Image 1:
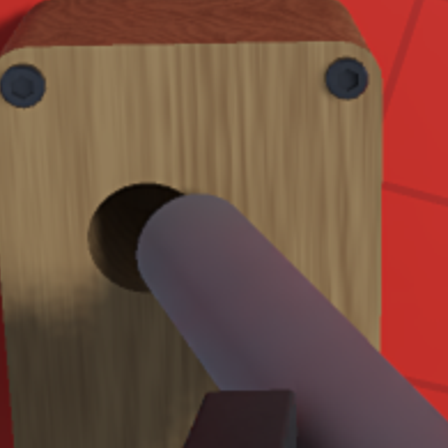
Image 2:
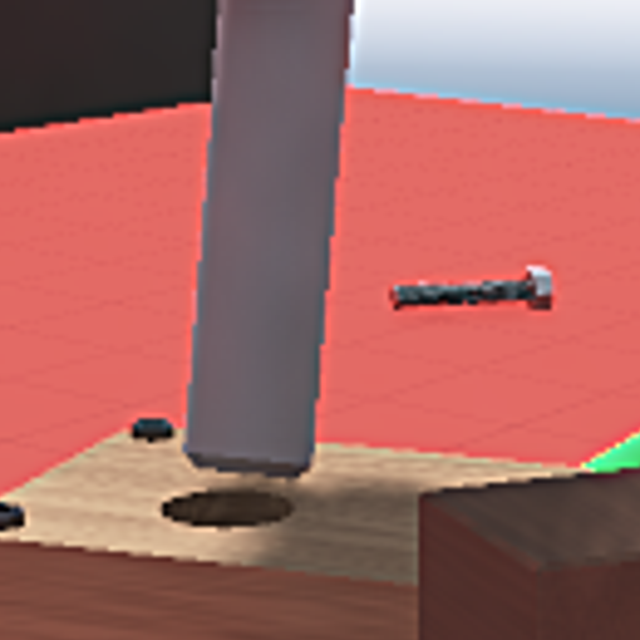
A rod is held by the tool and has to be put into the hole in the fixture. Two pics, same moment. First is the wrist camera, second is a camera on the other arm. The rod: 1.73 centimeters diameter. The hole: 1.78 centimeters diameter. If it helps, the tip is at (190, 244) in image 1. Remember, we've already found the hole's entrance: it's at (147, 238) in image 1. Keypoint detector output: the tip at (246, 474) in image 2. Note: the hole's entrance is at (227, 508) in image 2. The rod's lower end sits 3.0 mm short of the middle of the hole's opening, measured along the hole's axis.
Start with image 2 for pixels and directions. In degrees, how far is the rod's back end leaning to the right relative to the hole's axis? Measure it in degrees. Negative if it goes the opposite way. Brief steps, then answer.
Tip at (246, 474)
50 mm back along its center line: (279, 88)
If it were straight, that would be at (233, 83)
The difference has a component of 47.0 px to the right
At about 7.89 px/mm, that's 47.0 / 7.89 = 6.0 mm
Its back end leans asin(6.0 / 50) = 7° that way, so its tip points to the left
=> +7
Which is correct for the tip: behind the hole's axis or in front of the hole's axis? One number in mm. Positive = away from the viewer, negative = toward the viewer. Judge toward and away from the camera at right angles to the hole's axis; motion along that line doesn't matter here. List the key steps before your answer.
Image 2: tip at (246, 474), hole at (227, 508)
Image 1: tip at (190, 244), hole at (147, 238)
Let g be the gap along the axis, d the offset away from image 2's camera, and s the offset to the right in image 2
s ≈ 2.6 mm
In image 2 it looks 4.5 mm out along the axis: 0.96 g + 0.28 d = 4.5
In image 1 it looks 6.4 mm across the axis (right is positive): 0.85 d + 0.52 s = 6.4
Solving: g = 3.0 mm, d = 5.9 mm
=> +5.9
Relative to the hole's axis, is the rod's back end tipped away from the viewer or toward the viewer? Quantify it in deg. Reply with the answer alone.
away, 15 degrees
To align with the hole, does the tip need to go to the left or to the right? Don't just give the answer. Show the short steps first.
Tip at (246, 474), hole at (227, 508)
Gap along the axis ≈ 3.0 mm
Pushed straight in, it lands at (247, 495)
Its miss has a component of 20.1 px to the right
Scale that way ≈ 7.6 px/mm
Offset = 20.1 / 7.6 = 2.6 mm
=> left
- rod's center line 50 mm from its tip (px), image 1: (311, 389)
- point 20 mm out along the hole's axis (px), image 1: (142, 290)
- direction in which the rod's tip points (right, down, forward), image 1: [-0.43, -0.28, 0.86]
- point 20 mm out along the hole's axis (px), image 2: (222, 357)
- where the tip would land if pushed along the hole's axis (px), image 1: (190, 237)
